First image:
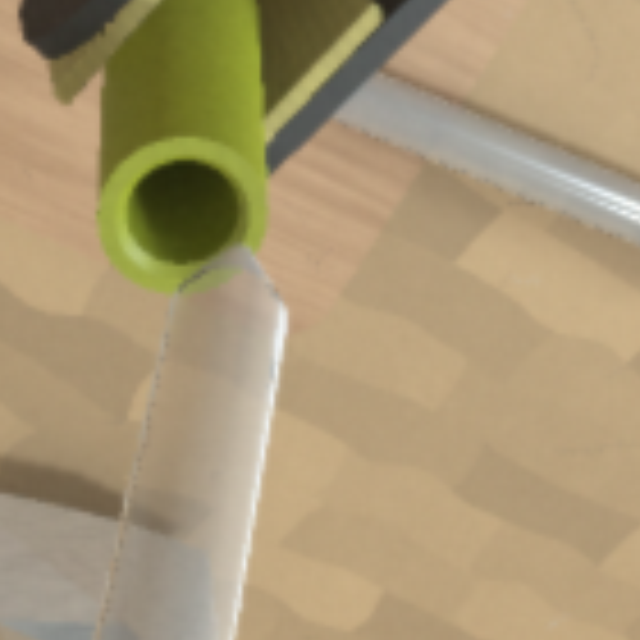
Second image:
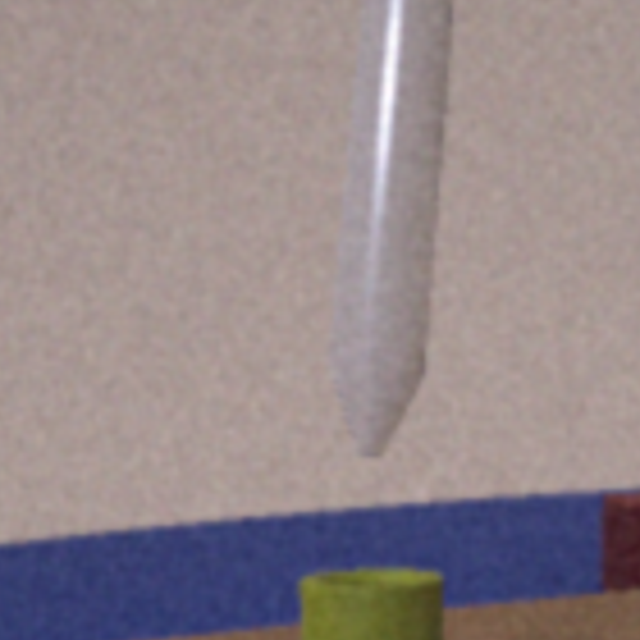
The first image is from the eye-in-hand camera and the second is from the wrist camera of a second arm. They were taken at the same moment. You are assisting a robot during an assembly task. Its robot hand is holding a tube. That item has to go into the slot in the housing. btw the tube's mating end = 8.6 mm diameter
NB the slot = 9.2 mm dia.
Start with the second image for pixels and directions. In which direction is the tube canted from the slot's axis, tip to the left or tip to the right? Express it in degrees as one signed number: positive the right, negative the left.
-6

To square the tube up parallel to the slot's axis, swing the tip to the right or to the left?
Right

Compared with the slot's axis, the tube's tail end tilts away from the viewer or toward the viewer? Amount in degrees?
5° away

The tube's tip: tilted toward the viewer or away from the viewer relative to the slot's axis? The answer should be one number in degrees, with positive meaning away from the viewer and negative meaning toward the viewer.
-5

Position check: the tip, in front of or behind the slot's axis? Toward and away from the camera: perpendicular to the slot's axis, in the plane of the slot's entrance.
In front

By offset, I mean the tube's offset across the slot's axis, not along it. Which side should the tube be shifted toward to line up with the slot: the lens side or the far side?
the far side
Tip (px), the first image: (239, 257)
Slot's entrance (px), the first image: (182, 219)
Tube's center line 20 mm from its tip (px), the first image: (205, 428)
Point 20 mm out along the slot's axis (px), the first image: (183, 375)
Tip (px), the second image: (370, 455)
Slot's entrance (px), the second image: (371, 577)
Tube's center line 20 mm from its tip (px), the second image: (387, 241)
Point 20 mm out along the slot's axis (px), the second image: (366, 369)
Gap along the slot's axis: 12 mm
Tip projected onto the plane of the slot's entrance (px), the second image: (373, 585)
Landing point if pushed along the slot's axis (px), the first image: (235, 168)
